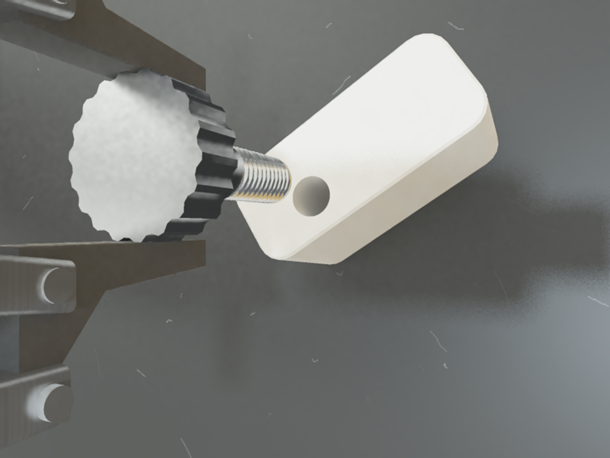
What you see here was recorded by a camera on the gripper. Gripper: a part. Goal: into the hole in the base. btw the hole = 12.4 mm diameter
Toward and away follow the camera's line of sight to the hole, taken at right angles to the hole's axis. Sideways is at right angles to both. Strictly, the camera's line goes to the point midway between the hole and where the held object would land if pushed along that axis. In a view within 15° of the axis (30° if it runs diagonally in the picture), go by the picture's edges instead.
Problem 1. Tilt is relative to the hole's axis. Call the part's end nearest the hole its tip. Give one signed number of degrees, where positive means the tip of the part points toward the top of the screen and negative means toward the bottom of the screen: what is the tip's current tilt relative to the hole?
5.4

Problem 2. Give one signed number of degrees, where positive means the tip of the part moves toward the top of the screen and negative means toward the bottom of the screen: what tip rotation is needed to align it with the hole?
-5.4

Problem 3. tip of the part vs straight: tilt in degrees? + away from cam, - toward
+2.1°
